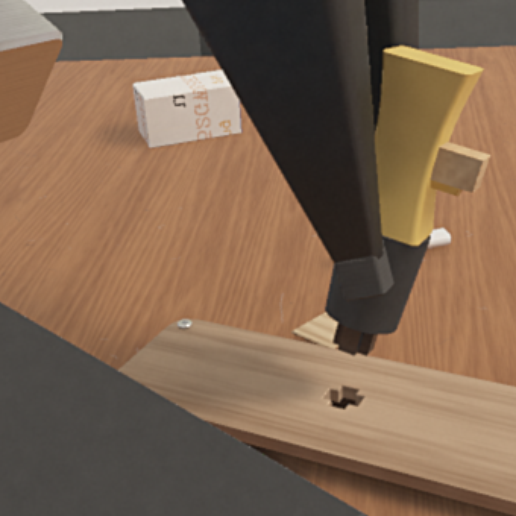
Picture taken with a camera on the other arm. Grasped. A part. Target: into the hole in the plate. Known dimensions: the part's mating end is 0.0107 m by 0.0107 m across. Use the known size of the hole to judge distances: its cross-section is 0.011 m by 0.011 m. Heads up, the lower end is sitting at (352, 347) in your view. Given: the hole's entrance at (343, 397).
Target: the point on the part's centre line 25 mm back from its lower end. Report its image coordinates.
(376, 263)

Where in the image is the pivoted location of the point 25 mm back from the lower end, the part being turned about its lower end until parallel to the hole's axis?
(352, 265)

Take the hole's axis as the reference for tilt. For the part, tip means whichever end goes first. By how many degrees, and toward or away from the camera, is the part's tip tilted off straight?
6 degrees, toward the camera.

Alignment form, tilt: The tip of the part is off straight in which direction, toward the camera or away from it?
The tip is off straight by 6° toward the camera.

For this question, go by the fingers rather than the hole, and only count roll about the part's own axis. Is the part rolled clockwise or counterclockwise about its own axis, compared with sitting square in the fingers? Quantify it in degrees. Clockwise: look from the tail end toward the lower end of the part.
0°

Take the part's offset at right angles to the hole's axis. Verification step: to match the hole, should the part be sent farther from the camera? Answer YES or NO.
NO

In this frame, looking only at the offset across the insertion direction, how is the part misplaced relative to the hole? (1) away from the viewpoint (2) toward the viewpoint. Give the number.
1

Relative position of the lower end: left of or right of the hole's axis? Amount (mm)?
3 mm right

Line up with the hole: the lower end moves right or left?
left

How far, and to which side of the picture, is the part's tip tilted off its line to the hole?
14° to the left

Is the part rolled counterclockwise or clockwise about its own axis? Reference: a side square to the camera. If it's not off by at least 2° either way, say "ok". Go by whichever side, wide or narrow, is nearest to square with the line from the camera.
clockwise
